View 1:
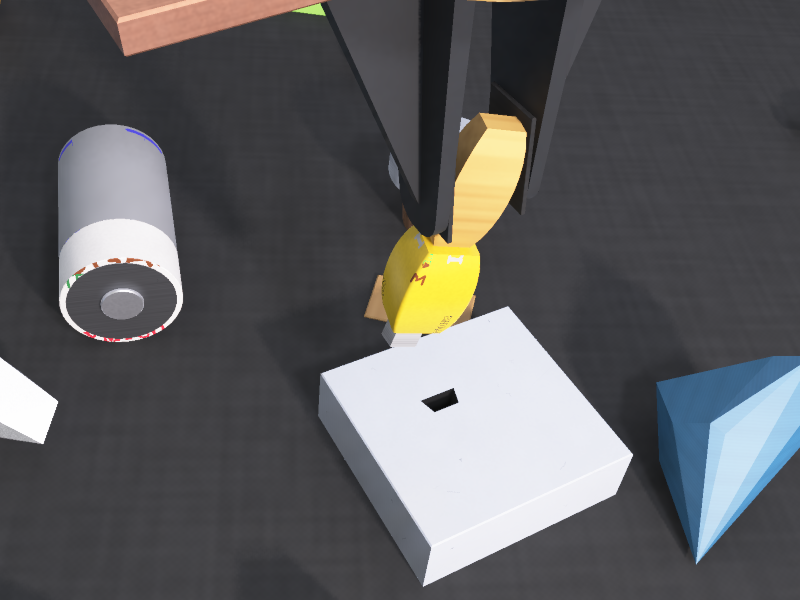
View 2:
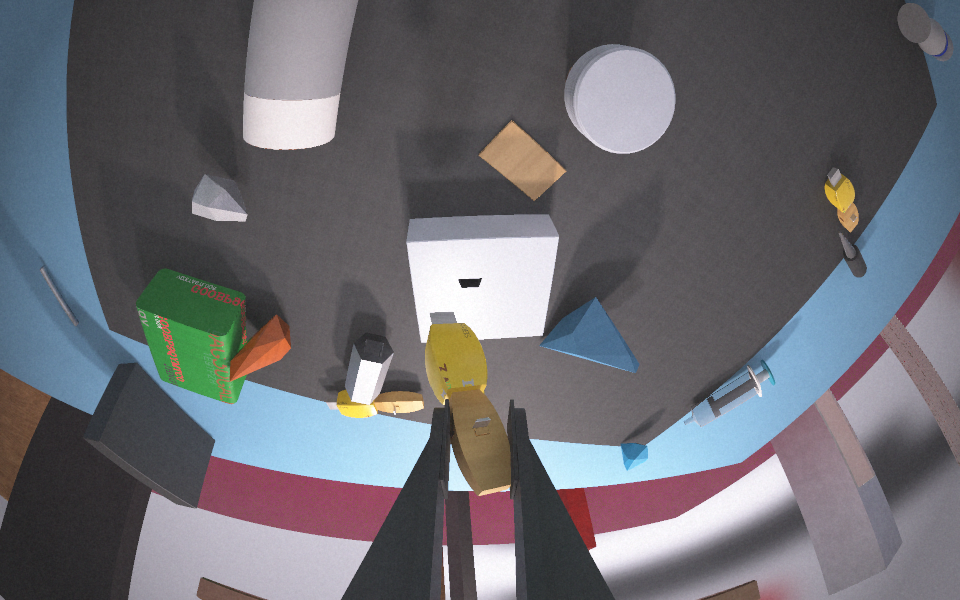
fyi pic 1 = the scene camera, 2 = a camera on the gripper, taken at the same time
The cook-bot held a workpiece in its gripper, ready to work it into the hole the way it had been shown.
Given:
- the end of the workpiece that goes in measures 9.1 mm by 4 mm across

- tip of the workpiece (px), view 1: (400, 340)
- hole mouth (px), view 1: (441, 400)
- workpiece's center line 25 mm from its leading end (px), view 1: (435, 267)
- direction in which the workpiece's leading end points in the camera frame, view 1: [-0.31, 0.68, 0.66]
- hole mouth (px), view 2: (470, 283)
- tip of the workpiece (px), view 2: (440, 315)
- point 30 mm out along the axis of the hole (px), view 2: (475, 335)
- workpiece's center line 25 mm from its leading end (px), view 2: (457, 372)
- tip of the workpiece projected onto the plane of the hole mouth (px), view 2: (440, 275)
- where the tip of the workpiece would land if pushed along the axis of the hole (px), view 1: (391, 402)
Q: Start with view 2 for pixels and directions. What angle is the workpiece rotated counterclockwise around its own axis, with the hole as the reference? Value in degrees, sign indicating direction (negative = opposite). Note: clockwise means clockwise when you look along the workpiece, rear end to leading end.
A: -13
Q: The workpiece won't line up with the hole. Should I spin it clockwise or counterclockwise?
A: Spin it 13° counterclockwise.
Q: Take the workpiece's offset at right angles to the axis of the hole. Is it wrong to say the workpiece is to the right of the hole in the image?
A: Yes
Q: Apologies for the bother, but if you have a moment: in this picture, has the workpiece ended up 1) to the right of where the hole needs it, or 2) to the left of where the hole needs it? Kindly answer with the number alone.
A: 2
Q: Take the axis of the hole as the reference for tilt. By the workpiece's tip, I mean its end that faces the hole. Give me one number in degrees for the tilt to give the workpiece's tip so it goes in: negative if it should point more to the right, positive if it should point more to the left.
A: -12°
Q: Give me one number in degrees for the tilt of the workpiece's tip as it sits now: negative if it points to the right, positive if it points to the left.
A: +12°
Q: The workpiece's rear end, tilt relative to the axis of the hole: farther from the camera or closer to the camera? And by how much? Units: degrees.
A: 5 degrees farther
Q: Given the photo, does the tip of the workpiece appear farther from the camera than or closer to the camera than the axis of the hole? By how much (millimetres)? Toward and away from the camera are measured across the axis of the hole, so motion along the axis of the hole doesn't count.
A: 5.0 mm closer
